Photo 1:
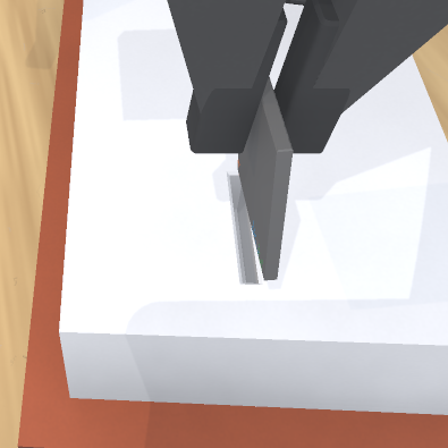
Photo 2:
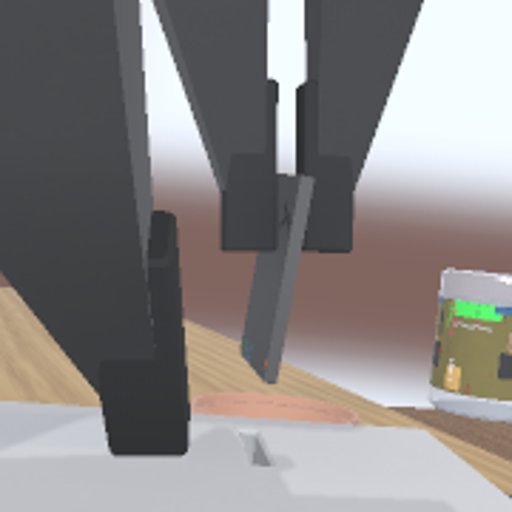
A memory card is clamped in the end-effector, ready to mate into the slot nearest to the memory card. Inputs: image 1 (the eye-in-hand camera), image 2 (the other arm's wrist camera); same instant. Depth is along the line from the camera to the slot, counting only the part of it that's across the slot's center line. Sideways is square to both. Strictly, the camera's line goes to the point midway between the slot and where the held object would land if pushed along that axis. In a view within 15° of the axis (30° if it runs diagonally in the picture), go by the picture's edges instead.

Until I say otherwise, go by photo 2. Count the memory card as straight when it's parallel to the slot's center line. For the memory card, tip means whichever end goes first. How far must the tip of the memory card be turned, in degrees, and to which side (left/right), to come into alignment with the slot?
5 degrees, right

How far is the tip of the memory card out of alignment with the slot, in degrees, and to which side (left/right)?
5 degrees, left

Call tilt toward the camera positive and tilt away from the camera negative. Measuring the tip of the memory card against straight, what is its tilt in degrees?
-2°

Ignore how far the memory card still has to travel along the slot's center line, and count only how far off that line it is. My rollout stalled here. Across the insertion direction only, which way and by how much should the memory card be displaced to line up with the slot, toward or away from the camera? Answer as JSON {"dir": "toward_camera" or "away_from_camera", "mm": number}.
{"dir": "toward_camera", "mm": 6.9}

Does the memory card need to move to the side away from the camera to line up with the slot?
No

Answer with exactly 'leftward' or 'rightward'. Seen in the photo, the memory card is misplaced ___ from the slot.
leftward

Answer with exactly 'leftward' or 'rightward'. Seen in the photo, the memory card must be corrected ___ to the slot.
rightward
